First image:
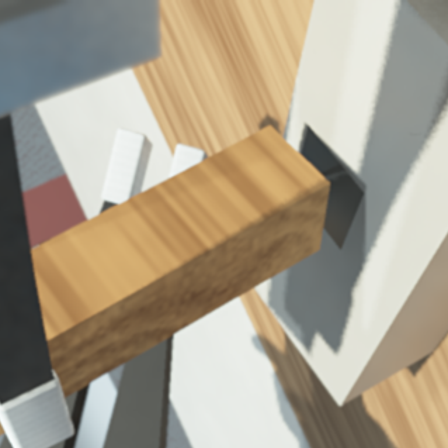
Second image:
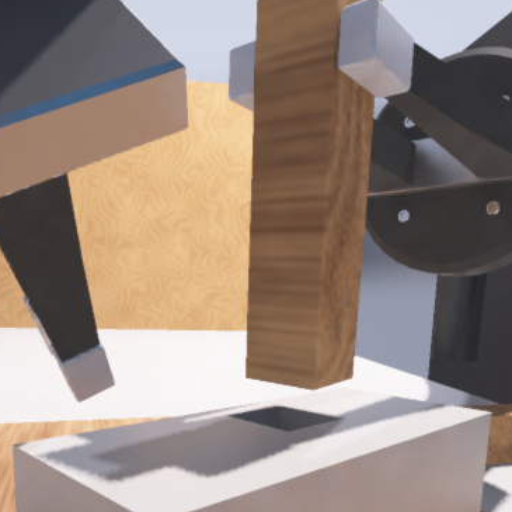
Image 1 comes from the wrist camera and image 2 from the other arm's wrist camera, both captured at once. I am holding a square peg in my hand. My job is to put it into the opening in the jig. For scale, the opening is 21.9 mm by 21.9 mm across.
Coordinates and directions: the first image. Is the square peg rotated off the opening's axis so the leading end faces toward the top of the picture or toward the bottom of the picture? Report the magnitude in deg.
3° up
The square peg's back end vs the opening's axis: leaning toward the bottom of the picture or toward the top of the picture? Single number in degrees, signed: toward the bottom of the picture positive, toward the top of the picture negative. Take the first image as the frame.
+3
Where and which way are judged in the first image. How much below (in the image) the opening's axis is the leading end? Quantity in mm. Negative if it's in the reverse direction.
-3
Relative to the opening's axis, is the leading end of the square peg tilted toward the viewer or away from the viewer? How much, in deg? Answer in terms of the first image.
1° toward
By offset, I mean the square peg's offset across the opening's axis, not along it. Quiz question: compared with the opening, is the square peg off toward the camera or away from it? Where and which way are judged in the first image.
Toward it
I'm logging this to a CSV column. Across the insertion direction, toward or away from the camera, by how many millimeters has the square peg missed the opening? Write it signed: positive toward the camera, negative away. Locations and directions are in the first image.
5
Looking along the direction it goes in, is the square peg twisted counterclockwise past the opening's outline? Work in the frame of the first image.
Yes.
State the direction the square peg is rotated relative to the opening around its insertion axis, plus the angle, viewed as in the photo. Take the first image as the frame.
counterclockwise, 8°
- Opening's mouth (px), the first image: [325, 189]
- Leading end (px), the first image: [295, 189]
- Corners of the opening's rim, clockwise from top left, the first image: [308, 124], [364, 193], [340, 250], [291, 187]
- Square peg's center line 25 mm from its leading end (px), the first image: [205, 239]
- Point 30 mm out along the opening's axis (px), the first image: [220, 241]
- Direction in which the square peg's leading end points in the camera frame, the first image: [0.82, -0.51, 0.24]
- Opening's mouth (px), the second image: [283, 417]
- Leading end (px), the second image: [299, 378]
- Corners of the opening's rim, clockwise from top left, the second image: [226, 415], [280, 405], [341, 418], [288, 431]
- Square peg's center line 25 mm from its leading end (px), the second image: [304, 284]
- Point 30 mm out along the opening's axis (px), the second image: [288, 303]
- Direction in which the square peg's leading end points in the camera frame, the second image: [-0.02, 0.97, 0.23]
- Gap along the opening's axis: 10 mm
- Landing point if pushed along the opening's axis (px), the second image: [297, 414]
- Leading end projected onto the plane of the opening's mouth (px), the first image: [330, 172]
